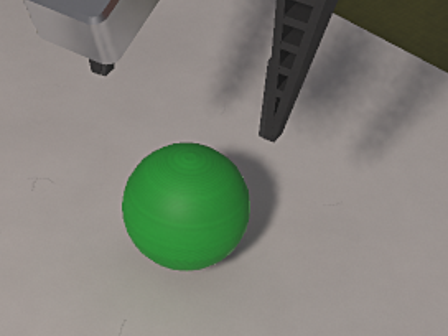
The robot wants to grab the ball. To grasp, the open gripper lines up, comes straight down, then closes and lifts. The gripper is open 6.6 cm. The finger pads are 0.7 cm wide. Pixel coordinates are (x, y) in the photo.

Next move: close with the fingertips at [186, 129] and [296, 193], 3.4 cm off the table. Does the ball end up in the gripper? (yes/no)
no
